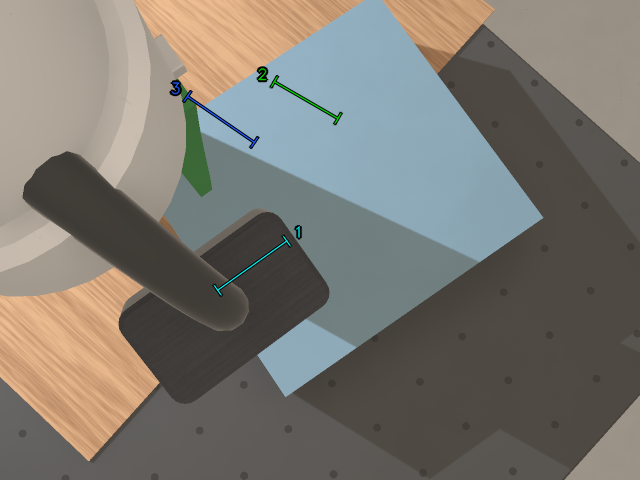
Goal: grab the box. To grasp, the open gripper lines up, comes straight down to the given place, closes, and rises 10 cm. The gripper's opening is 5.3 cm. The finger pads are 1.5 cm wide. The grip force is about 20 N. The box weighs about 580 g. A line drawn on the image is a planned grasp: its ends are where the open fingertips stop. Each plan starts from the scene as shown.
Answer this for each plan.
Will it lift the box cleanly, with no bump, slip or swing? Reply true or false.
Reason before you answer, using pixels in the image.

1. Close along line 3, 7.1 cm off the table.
Open fingertips: (187, 96) and (254, 142)
Way in: clear.
Between the pads: nothing. They close 0.8 cm short of it.
Answer: false

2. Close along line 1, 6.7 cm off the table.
Open fingertips: (217, 290) and (286, 241)
Way in: clear.
Between the pads: nothing. They close 0.4 cm short of it.
Answer: false
